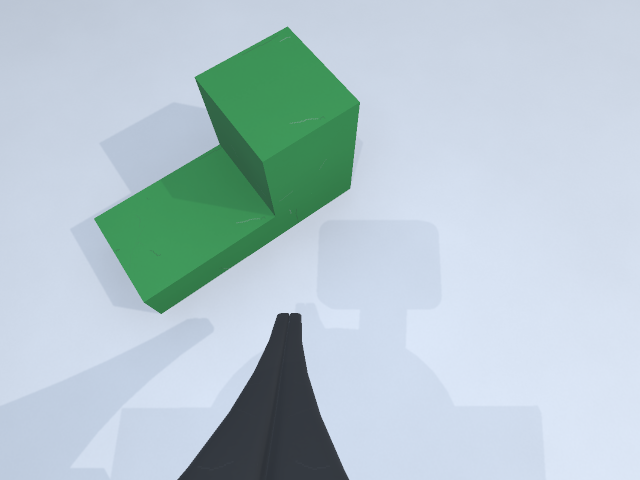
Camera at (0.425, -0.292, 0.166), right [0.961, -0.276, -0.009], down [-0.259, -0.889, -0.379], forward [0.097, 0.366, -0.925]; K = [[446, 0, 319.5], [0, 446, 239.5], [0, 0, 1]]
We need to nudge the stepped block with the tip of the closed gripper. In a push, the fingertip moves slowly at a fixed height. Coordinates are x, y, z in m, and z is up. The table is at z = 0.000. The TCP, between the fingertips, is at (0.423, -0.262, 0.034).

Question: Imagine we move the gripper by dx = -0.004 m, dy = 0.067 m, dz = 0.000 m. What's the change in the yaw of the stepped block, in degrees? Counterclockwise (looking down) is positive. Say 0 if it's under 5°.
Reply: 0

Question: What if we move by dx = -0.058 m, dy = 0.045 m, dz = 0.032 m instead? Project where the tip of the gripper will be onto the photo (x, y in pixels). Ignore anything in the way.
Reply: (18, 187)

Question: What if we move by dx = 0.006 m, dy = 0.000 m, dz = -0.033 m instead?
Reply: (311, 334)

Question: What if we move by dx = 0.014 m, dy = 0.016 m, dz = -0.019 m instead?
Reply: (321, 277)

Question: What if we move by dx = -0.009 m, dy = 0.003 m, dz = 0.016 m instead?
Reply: (250, 304)
